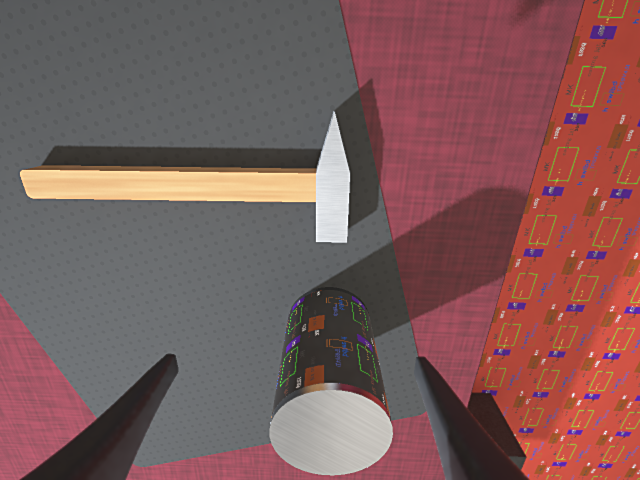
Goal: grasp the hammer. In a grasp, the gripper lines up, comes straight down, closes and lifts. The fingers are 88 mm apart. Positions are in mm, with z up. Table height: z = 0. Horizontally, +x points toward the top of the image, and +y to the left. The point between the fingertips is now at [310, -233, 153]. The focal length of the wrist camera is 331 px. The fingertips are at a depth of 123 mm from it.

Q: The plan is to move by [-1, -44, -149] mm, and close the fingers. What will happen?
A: It slips out of the fingers as they lift.

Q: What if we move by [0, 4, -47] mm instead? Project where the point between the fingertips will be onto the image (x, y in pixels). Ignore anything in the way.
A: [295, 295]

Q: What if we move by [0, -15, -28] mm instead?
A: [335, 318]

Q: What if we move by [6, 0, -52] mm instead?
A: [303, 279]

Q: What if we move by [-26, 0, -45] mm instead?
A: [304, 339]
